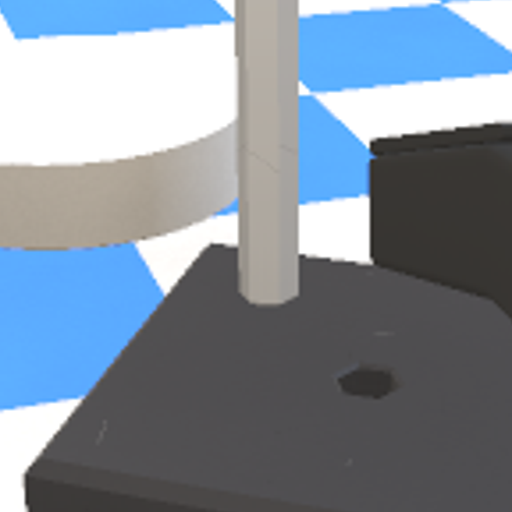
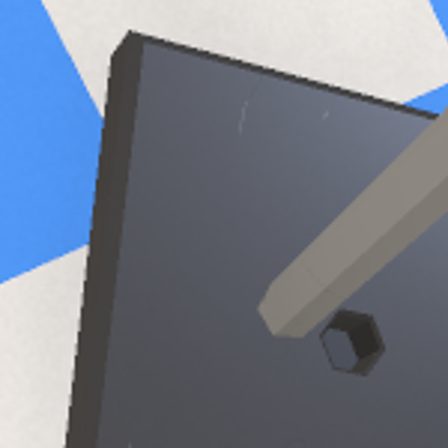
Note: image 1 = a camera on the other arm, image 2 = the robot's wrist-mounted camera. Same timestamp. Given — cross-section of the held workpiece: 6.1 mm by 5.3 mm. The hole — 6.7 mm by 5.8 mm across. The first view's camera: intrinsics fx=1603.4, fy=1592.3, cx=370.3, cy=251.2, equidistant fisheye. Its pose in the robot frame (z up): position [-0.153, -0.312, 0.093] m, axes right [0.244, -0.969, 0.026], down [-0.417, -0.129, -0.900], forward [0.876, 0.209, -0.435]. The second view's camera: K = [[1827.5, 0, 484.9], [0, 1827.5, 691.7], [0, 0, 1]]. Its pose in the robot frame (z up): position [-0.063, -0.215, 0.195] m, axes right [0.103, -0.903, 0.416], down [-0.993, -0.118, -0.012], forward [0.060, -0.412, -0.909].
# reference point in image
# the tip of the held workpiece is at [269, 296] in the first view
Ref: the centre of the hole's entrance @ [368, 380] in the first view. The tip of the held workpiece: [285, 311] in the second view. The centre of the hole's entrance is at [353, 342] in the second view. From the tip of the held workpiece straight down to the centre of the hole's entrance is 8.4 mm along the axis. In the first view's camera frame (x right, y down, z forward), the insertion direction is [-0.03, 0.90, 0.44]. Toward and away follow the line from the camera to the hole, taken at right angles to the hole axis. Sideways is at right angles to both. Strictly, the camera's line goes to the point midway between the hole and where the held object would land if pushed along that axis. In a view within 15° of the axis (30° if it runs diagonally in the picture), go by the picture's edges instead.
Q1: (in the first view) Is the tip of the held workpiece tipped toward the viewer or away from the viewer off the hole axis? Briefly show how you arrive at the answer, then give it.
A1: Tip at [269, 296]
20 mm back along its center line: [267, 107]
If it were straight, that would be at [269, 112]
The difference has a component of 5.5 px away from the viewer
At about 3.66 px/mm, that's 5.5 / 3.66 = 1.5 mm
Its tail end leans asin(1.5 / 20) = 4° that way, so its tip points toward the viewer
So: Toward
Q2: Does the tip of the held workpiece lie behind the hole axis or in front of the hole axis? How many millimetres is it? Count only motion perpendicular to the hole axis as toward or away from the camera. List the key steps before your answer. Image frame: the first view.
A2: The first view: tip at [269, 296], hole at [368, 380]
The second view: tip at [285, 311], hole at [353, 342]
Let g be the gap along the axis, d the offset away from the first view's camera, and s the offset to the right in the first view
s ≈ -10.2 mm
In the first view it looks 8.2 mm out along the axis: 0.86 g + 0.51 d + 0.02 s = 8.2
In the second view it looks -5.8 mm across the axis (down is positive): -0.93 d + 0.36 s = -5.8
Solving: g = 8.4 mm, d = 2.3 mm
So: Behind, 2.3 mm
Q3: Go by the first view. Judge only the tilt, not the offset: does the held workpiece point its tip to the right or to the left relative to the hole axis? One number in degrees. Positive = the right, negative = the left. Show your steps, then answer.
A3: Tip at [269, 296]
20 mm back along its center line: [267, 107]
If it were straight, that would be at [269, 112]
The difference has a component of 2.5 px to the left
At about 10.36 px/mm, that's 2.5 / 10.36 = 0.2 mm
Its tail end leans asin(0.2 / 20) = 1° that way, so its tip points to the right
So: 1
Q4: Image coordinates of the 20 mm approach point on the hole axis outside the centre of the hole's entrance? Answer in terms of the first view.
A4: [373, 202]
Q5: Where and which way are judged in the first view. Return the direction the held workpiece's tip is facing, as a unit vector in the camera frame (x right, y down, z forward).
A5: [-0.01, 0.93, 0.37]
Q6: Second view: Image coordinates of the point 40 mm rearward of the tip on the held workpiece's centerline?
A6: [429, 177]
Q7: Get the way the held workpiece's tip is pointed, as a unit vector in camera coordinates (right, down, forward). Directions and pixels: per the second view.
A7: [-0.39, 0.08, 0.92]
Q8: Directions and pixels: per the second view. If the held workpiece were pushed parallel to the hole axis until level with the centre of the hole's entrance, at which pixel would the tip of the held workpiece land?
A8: [260, 327]
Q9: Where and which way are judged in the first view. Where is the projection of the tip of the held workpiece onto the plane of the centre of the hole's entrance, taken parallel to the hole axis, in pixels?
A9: [269, 367]
